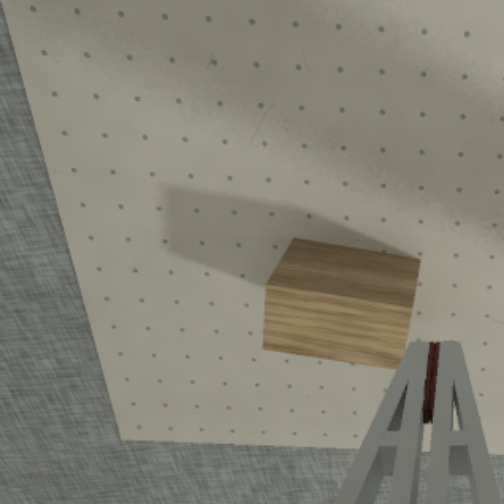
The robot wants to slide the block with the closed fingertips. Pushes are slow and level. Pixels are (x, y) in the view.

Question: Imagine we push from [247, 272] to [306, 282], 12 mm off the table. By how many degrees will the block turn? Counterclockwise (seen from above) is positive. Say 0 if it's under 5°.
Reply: 0
